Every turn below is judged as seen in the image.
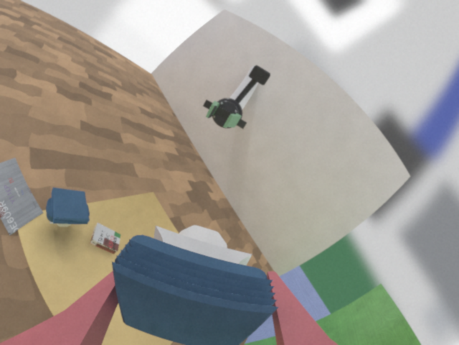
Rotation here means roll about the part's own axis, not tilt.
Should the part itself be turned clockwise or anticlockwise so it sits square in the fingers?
Anticlockwise
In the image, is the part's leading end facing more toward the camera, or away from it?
Away
